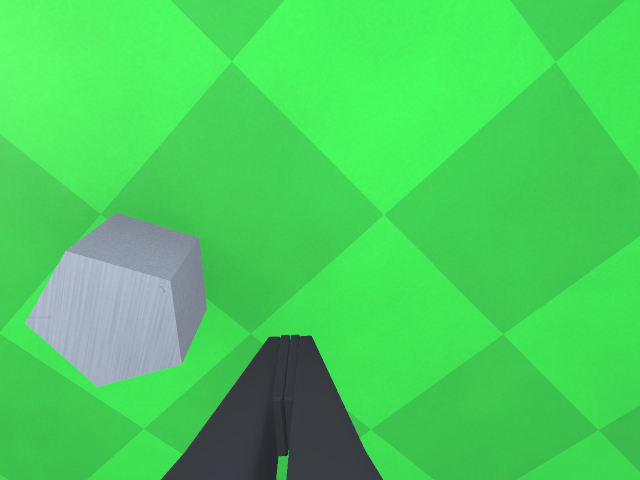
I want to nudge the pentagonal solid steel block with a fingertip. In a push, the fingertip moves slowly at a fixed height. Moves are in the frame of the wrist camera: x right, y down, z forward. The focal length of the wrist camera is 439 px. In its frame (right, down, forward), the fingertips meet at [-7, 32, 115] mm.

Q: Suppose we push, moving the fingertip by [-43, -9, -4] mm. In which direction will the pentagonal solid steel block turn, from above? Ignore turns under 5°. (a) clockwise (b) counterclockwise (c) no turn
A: a
